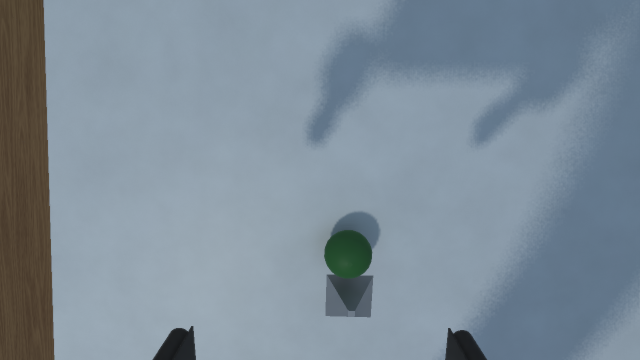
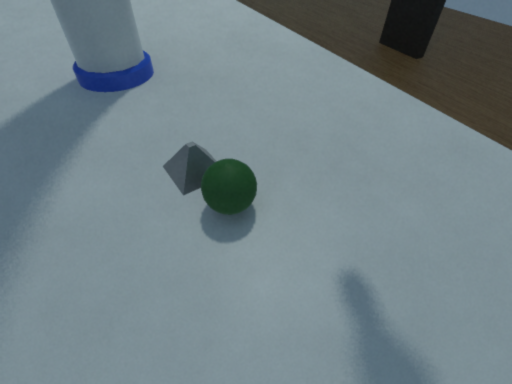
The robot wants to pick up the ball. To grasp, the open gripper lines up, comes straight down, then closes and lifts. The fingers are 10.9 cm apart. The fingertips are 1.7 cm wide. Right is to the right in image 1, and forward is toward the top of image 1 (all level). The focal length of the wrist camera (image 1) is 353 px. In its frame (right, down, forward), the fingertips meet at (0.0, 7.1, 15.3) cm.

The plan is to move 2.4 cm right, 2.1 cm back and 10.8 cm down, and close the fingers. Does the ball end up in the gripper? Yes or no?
No
